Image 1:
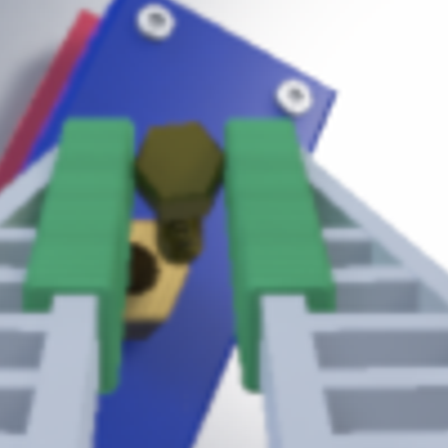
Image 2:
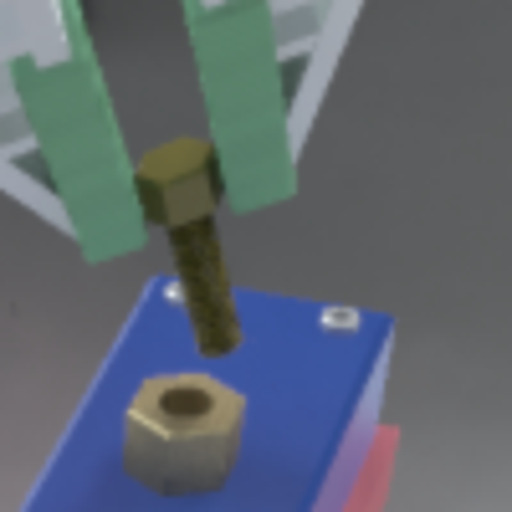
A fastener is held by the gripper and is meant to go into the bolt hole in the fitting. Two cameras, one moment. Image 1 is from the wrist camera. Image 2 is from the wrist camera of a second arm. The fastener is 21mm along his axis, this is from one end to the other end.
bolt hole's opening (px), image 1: (133, 268)
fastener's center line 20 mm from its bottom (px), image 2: (176, 173)
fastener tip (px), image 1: (179, 245)
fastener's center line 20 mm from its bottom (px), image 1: (179, 166)
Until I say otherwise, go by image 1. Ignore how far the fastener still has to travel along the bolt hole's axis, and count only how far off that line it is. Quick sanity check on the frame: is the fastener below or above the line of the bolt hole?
Above
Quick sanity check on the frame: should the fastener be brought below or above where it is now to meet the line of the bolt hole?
Below
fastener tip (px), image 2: (220, 345)
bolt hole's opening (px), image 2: (186, 402)
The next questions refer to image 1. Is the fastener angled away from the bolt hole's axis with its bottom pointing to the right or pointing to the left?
right
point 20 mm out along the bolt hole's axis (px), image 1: (194, 201)
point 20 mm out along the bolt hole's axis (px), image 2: (205, 226)
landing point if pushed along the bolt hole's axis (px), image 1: (161, 263)
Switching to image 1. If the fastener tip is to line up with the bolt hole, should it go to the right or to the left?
left
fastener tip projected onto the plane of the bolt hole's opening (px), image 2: (214, 396)
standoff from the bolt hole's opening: 6.1 mm
